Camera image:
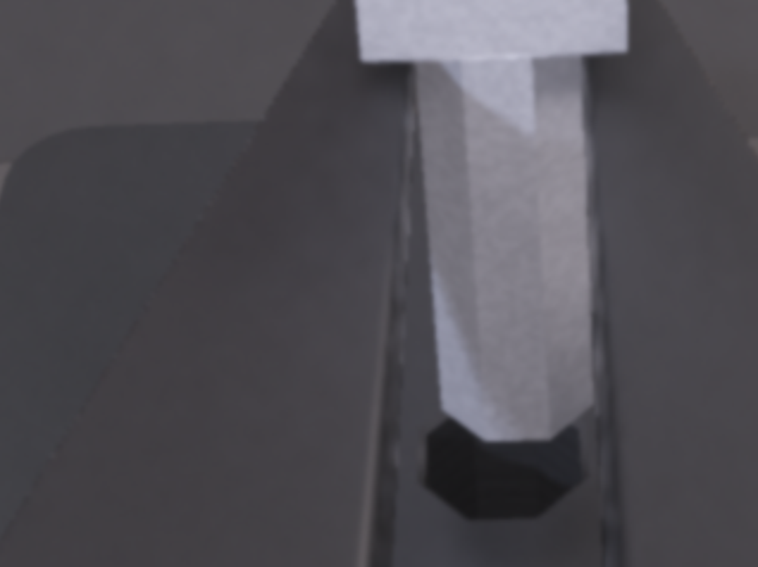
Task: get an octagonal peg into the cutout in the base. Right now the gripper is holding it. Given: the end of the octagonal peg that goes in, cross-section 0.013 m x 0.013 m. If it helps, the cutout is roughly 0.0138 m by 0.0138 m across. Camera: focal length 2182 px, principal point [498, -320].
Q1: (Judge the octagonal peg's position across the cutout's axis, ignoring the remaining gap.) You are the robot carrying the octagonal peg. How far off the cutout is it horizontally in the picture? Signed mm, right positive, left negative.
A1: +1.6 mm
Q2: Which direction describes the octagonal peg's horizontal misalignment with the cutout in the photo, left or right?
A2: Right
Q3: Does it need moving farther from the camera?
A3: Yes.
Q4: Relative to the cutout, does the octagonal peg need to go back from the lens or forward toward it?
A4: Back from the lens, 0.7 mm.
